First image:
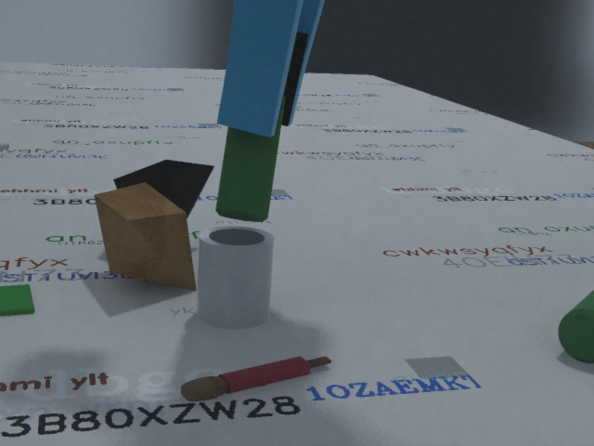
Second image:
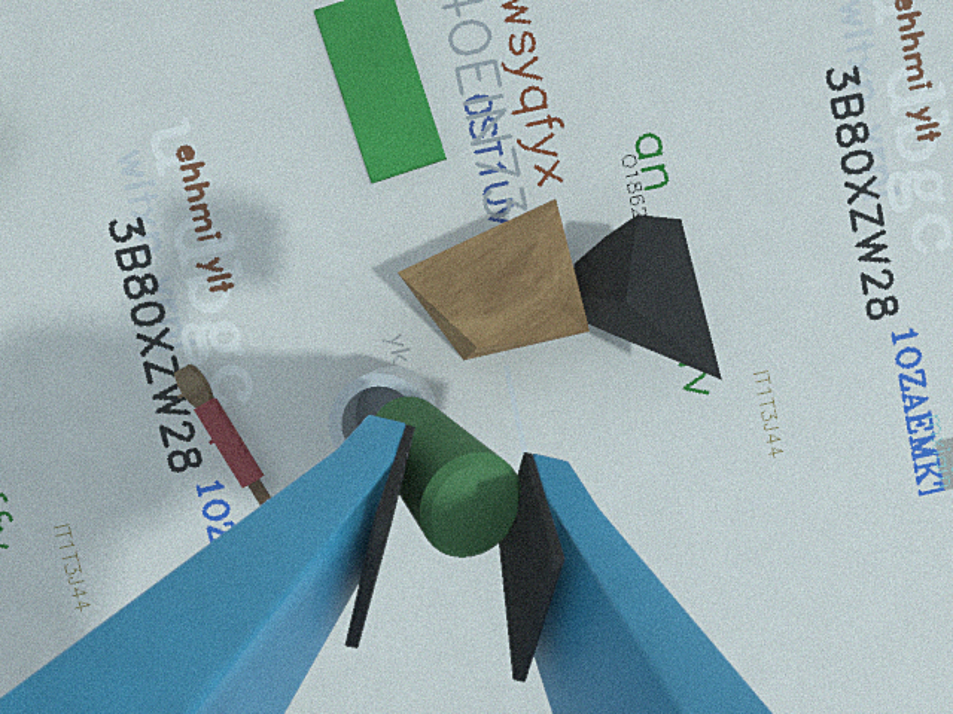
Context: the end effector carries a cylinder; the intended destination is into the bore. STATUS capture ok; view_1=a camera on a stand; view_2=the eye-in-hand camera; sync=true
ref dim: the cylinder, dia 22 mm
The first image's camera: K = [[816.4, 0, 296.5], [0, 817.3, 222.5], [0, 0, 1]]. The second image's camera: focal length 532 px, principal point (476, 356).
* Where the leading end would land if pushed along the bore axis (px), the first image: (240, 231)
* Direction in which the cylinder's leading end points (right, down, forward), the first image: [-0.14, 0.99, -0.08]
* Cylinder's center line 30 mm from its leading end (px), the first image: (251, 147)

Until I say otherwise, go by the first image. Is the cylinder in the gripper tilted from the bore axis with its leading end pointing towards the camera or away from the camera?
Towards
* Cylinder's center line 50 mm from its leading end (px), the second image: (467, 499)

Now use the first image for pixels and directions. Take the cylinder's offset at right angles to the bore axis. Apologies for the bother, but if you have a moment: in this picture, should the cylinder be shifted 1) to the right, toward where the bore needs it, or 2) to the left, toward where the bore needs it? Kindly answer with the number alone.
2

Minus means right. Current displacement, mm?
-1 mm
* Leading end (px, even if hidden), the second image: (405, 431)
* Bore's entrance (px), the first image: (236, 236)
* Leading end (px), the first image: (241, 218)

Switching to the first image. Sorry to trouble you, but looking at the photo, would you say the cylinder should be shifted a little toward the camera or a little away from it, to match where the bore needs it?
toward

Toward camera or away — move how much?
8 mm toward the camera.
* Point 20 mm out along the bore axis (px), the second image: (367, 437)
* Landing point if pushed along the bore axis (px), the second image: (407, 428)
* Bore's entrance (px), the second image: (379, 423)

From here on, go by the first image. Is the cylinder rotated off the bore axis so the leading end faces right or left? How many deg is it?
Left, 6°
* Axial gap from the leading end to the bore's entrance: 5 mm
